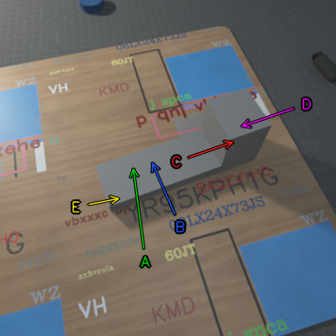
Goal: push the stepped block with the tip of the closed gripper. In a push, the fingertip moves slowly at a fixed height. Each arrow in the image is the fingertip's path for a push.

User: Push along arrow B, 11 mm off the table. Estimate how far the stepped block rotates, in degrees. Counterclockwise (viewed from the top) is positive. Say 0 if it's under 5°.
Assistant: -27
